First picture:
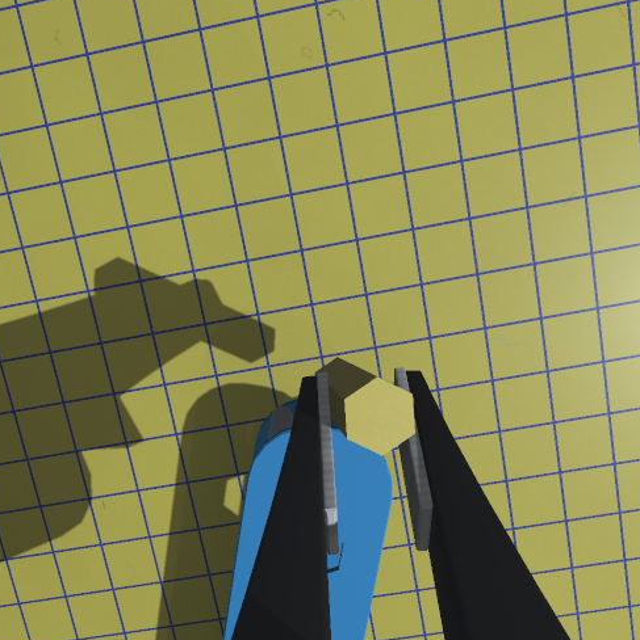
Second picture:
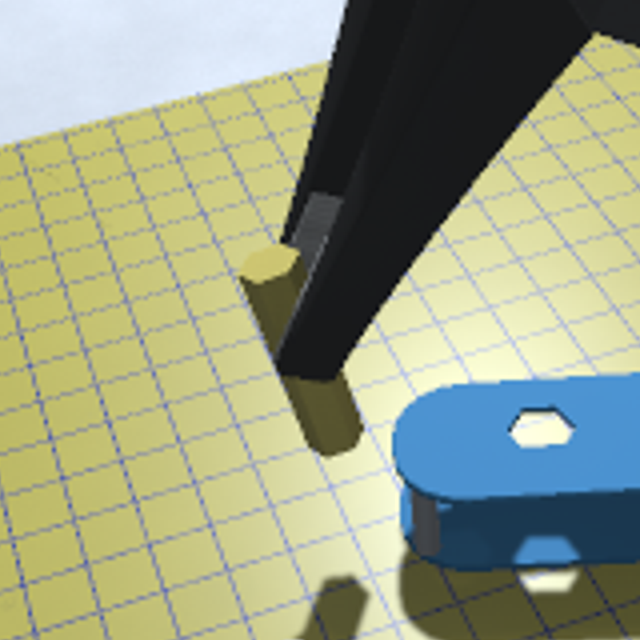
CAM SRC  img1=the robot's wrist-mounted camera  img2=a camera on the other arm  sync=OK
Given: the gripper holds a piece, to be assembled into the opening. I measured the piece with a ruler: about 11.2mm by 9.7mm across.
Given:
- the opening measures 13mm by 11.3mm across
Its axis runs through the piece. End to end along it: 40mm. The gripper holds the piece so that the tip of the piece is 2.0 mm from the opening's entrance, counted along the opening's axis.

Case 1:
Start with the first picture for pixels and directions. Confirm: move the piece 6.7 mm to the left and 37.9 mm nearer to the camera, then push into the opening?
No. That move goes the wrong way. Swing the piece's rear end 6.4° to the left and 9.4° further from the camera, pivoting on its tip. Turn it 12.5° clockwise, as seen from its rear end. Move the piece 6.7 mm to the left and 37.9 mm further from the camera. Then push it straight in.
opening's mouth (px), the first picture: (315, 552)
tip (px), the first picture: (339, 384)
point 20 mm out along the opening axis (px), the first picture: (315, 608)
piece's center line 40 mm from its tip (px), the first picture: (379, 416)
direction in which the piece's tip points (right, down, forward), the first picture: [-0.06, -0.02, 1.00]
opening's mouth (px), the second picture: (541, 428)
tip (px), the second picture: (336, 438)
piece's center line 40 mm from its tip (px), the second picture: (268, 263)
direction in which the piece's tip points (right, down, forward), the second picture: [0.25, 0.69, 0.68]
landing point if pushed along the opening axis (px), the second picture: (337, 445)
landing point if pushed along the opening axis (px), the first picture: (338, 381)
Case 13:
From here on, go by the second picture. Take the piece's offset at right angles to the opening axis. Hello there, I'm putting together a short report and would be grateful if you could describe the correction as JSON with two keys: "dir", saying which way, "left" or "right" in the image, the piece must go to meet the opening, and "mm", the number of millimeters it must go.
{"dir": "right", "mm": 38.5}
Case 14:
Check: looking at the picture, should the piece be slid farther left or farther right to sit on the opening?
Farther right
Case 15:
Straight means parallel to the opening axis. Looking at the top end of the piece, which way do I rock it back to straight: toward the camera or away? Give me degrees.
Toward the camera, 4.7°
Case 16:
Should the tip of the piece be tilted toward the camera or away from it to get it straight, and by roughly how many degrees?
Away from the camera, 4.7°
